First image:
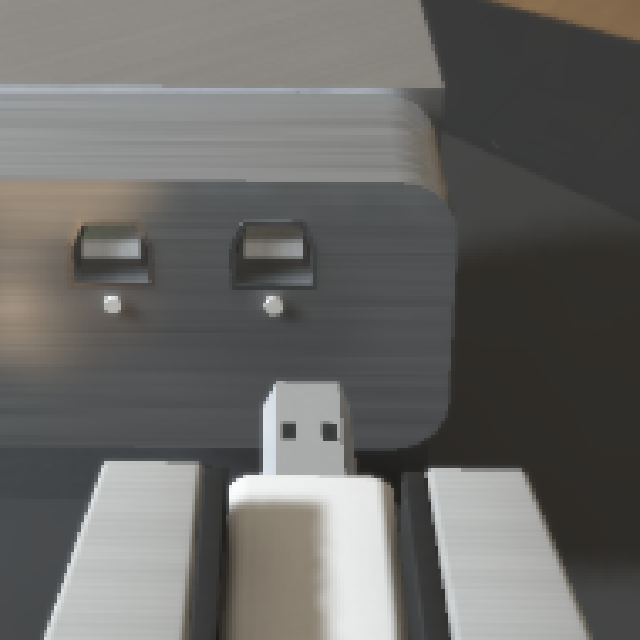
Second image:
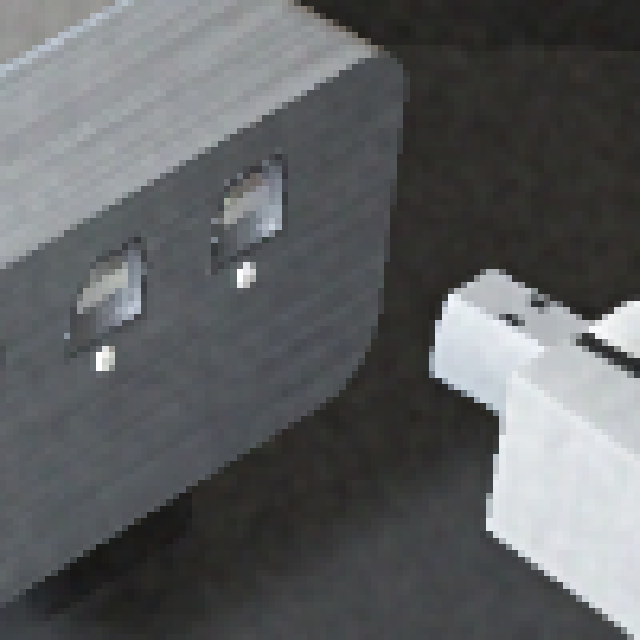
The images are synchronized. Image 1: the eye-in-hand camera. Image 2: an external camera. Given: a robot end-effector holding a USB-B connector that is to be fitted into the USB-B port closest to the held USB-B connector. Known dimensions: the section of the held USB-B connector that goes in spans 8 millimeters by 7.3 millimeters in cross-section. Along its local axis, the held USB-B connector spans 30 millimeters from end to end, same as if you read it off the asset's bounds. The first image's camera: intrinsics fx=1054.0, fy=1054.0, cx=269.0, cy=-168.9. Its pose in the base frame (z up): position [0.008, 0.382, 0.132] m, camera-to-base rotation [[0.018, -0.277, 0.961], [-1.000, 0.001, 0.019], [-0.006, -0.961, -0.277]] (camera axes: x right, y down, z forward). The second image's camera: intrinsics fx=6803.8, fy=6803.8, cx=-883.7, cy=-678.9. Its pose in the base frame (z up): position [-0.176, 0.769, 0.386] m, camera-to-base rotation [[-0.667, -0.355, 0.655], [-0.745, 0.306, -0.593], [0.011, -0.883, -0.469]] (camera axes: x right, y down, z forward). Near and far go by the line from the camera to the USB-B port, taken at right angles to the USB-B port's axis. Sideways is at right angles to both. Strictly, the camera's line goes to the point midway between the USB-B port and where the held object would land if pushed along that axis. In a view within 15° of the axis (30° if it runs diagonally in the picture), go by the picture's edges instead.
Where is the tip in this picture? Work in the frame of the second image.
x=464, y=316

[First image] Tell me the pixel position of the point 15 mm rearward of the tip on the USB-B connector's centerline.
x=310, y=567

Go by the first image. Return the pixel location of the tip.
x=306, y=412

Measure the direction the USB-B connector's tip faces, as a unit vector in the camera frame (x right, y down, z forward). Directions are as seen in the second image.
[-0.67, -0.36, 0.65]

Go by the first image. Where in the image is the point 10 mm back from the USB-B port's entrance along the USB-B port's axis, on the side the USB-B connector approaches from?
x=272, y=320

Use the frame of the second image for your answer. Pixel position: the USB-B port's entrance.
x=250, y=210

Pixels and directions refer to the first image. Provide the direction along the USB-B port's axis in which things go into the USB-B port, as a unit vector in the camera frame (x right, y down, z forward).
[0.02, -0.28, 0.96]

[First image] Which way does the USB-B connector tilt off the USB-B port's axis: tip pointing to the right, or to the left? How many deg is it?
0 deg

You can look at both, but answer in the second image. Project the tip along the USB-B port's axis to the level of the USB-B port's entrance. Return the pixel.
x=274, y=209

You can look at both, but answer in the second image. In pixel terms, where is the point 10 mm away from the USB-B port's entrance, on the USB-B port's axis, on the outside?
x=344, y=263

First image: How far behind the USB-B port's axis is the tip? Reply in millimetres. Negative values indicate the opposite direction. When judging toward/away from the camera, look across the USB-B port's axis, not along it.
1.5

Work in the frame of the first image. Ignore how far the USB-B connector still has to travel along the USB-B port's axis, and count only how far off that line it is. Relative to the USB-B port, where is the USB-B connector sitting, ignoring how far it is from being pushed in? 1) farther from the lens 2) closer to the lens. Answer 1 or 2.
1

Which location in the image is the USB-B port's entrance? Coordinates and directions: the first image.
x=273, y=254

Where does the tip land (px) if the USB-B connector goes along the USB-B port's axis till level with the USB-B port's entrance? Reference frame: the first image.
x=303, y=266

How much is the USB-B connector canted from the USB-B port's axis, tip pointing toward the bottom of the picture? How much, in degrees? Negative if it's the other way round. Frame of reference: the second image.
0

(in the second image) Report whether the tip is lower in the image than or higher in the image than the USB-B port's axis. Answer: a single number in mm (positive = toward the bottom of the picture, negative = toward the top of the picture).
-1.0

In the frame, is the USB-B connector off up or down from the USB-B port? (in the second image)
up
